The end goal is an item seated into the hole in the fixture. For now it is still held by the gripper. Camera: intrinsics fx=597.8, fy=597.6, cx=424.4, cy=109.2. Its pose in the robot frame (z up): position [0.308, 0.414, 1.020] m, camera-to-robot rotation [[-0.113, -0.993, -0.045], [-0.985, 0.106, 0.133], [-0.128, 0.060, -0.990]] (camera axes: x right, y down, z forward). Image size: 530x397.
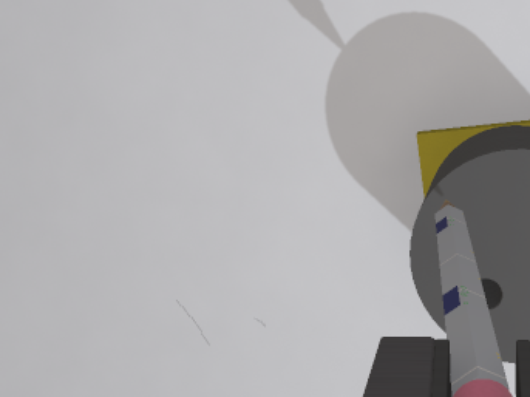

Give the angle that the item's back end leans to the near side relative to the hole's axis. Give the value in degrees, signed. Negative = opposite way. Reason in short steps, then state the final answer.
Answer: If it were straight, the item would be seen about 17° from end-on
It's seen about 16° from end-on
Its back end leans 17 - 16 = 1° to the near side, so its leading end points to the far side
Answer: 1
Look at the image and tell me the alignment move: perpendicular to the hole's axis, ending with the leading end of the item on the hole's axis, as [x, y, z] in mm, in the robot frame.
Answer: [-36.1, -9.9, -2.5]
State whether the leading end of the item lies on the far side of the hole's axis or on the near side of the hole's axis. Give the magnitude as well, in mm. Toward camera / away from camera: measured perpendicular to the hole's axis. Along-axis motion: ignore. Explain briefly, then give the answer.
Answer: Leading end at [446, 201], hole at [485, 294]
Gap along the axis ≈ 2.3 mm
Pushed straight in, it lands at [446, 199]
Its miss has a component of 87.3 px to the near side
Scale that way ≈ 2.68 px/mm
Offset = 87.3 / 2.68 = 32.6 mm
Answer: near side, 32.6 mm
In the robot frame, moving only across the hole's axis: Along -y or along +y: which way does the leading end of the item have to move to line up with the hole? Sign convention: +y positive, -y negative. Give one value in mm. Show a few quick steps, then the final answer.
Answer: Move right ≈ 18.5 mm, along [-0.25, -0.97, -0.02]
Move to the far side ≈ 32.6 mm, along [-0.97, 0.25, -0.07]
y: 18.5 × -0.97 + 32.6 × 0.25 = -9.8 mm
Answer: -9.8
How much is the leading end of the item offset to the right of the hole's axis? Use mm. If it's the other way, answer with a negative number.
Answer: -18.5
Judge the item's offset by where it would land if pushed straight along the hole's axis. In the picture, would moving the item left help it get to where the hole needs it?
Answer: No
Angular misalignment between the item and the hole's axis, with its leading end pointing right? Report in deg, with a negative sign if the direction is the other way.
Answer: -7
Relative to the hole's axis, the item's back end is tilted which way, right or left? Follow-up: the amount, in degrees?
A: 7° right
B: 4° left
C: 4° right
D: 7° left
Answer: A
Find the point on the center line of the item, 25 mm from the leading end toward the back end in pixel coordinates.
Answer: [450, 222]
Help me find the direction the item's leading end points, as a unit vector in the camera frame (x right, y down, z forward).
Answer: [-0.01, -0.12, 0.99]
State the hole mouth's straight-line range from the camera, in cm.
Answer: 22.6 cm
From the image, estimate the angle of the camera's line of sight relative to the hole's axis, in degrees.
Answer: 25°
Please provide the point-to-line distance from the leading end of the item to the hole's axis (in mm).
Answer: 37.5 mm
